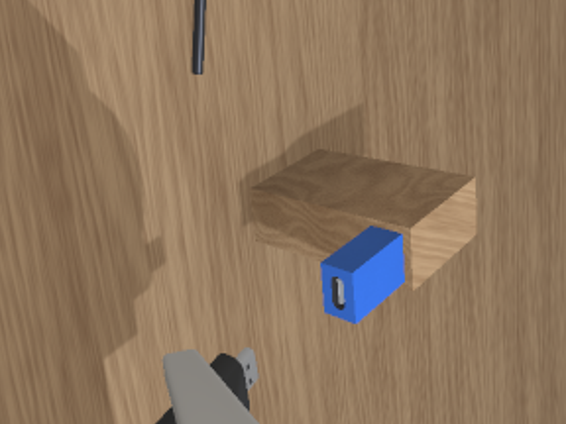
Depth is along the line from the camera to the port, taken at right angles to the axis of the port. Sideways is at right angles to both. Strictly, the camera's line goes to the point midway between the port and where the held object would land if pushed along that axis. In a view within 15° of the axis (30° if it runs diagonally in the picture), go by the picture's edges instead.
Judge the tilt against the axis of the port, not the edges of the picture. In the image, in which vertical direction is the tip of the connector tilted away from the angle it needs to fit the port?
Up

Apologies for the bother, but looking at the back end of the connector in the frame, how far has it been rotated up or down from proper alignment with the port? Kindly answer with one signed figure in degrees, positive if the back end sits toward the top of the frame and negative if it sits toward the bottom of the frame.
-7°
